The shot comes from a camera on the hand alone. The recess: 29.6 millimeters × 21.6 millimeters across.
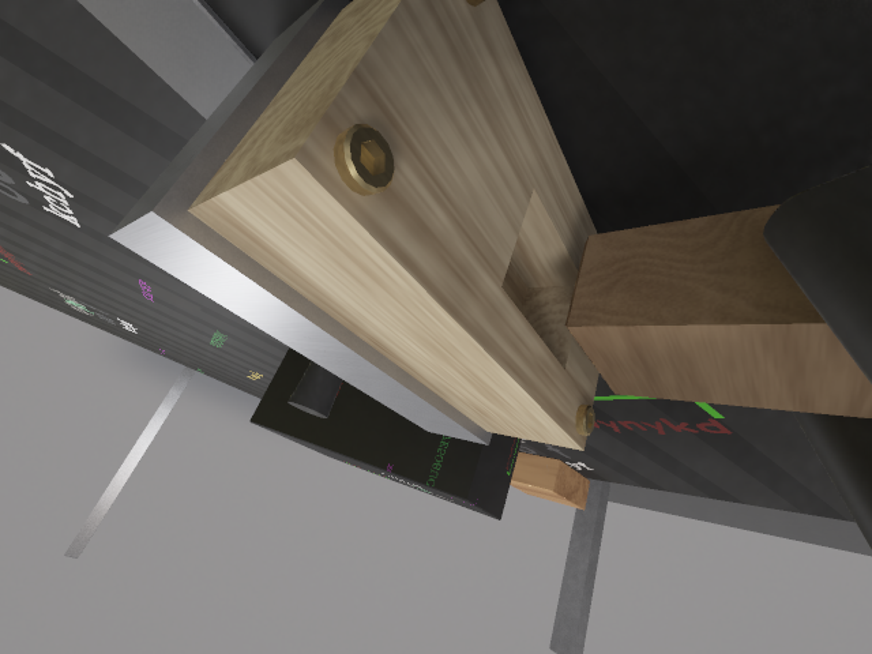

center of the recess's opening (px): [550, 285]
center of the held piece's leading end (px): [598, 319]
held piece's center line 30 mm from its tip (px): [794, 315]
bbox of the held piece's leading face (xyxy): [565, 242, 623, 388]
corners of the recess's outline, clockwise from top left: [534, 187], [584, 284], [565, 369], [501, 286]
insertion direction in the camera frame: [-0.77, 0.00, 0.64]
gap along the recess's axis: 5.5 mm
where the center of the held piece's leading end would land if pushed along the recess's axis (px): [572, 320]
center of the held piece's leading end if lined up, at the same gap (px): [579, 283]
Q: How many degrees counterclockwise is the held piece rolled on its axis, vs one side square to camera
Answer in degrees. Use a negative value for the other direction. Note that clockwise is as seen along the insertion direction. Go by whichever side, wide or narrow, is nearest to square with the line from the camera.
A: -32
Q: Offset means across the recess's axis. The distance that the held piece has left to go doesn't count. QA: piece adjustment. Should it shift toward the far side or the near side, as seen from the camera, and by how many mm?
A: Near side, 10.4 mm
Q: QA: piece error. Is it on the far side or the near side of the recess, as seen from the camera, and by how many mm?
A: Far side, 10.4 mm
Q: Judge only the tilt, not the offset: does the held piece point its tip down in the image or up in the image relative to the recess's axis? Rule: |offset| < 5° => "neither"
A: neither
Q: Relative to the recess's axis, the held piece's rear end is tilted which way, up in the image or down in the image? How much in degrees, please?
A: up, 1°
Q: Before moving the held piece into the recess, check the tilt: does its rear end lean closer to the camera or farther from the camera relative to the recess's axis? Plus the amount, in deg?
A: closer, 2°
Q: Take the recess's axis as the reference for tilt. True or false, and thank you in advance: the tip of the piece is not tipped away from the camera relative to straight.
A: False
